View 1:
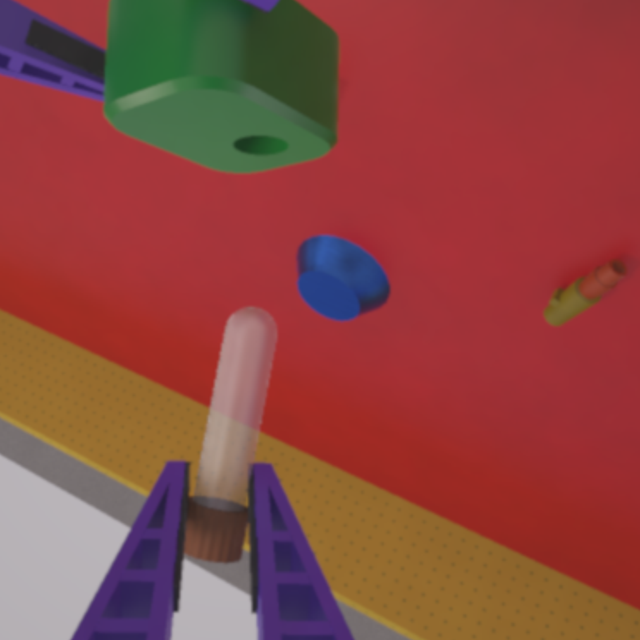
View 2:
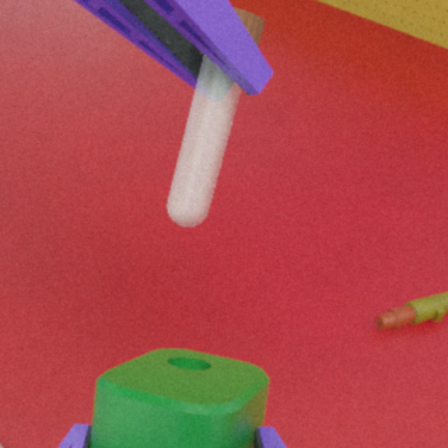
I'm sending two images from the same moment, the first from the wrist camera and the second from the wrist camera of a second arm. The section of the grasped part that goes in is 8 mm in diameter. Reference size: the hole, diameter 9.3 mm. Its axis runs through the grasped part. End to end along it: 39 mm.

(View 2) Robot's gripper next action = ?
Swing the grasped part's rear end 8° left and 6° away from the camera, pivoting on its tip. Move the grasped part 4.6 mm right and 2.8 mm away from the camera. Then push it straight in.

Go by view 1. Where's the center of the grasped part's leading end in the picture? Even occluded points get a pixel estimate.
[256, 307]

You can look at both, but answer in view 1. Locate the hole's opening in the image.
[260, 145]

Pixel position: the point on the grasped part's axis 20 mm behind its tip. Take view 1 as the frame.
[232, 433]

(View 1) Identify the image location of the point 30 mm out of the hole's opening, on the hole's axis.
[256, 323]

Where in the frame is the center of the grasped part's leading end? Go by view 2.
[182, 225]

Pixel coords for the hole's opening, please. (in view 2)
[189, 363]

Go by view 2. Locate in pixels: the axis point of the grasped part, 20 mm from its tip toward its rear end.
[209, 121]

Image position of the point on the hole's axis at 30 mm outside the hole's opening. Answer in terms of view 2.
[207, 218]

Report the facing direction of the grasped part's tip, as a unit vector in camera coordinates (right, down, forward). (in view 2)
[-0.25, 0.93, 0.28]

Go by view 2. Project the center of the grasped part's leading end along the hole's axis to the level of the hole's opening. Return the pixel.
[166, 364]

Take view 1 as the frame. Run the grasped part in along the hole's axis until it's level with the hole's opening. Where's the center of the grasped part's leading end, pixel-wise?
[260, 133]

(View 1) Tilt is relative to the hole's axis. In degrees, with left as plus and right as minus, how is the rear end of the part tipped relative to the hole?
+9°

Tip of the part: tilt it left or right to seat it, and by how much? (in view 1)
Left by 9°
